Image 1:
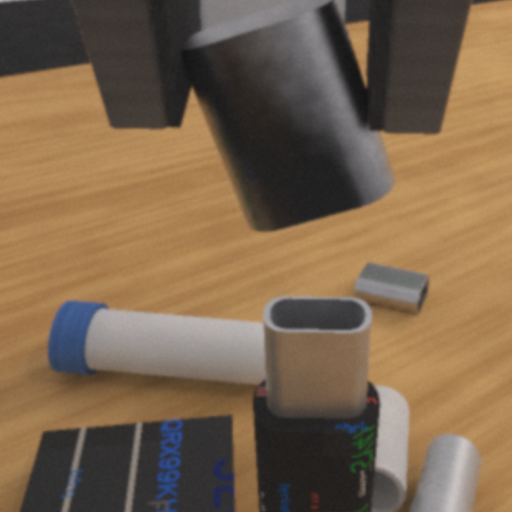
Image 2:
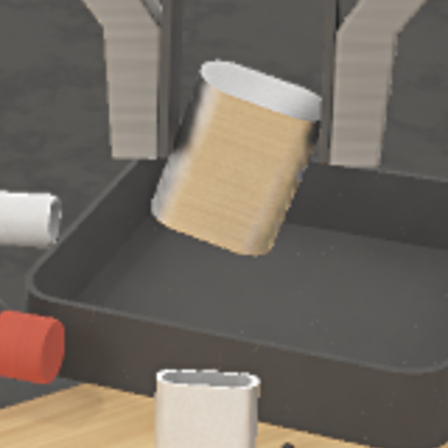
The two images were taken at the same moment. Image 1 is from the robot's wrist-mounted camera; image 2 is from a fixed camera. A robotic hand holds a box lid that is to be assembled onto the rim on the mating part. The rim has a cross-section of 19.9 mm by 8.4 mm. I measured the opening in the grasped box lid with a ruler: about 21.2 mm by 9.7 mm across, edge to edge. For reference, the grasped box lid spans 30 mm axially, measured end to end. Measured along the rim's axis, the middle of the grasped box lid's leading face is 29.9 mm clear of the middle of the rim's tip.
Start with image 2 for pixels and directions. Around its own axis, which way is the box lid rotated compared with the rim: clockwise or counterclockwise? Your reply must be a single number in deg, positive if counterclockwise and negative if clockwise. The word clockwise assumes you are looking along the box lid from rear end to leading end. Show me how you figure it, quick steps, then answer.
Across its leading end, its midline runs from (151, 203) to (271, 247)
Matched to the rim, that would run from (151, 203) to (271, 247)
So it's rolled about 0°
Answer: 0
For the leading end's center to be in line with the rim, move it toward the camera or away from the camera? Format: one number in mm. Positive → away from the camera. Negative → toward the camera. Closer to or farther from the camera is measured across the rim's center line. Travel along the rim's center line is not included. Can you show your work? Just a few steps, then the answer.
Image 2: leading end at (210, 225), rim at (207, 378)
Image 1: leading end at (321, 200), rim at (317, 314)
Let g be the gap along the axis, d the offset away from image 2's camera, and s the offset to the right in image 2
s ≈ 0.0 mm
In image 2 it looks 29.3 mm out along the axis: 0.93 g + 0.36 d = 29.3
In image 1 it looks 17.1 mm out along the axis: 0.67 g - 0.74 d - 0.08 s = 17.1
Solving: g = 30.0 mm, d = 4.0 mm
Answer: -4.0
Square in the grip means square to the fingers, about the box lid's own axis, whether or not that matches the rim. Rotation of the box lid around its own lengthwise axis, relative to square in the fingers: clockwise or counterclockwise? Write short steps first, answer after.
Across its leading end, its midline runs from (151, 203) to (271, 247)
Square in the fingers, that would run from (150, 204) to (271, 246)
So it's rolled about 2° clockwise
Answer: clockwise
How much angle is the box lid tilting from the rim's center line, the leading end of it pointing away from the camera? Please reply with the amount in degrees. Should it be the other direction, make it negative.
16
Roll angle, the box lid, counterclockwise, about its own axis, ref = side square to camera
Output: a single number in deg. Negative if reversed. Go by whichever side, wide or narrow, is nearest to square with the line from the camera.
1
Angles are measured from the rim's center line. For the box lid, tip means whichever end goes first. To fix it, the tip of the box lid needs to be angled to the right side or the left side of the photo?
It needs to be angled to the right side.
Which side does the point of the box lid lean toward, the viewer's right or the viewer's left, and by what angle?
The viewer's left, 17°
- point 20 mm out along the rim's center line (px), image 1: (318, 231)
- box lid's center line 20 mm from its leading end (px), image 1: (279, 85)
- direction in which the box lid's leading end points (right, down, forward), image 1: [0.31, 0.90, 0.31]
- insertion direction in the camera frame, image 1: [-0.02, 0.84, 0.54]
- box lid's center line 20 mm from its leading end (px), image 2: (245, 138)
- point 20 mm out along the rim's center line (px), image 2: (209, 281)
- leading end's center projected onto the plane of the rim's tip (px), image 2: (207, 371)
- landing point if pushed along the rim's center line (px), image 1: (319, 331)
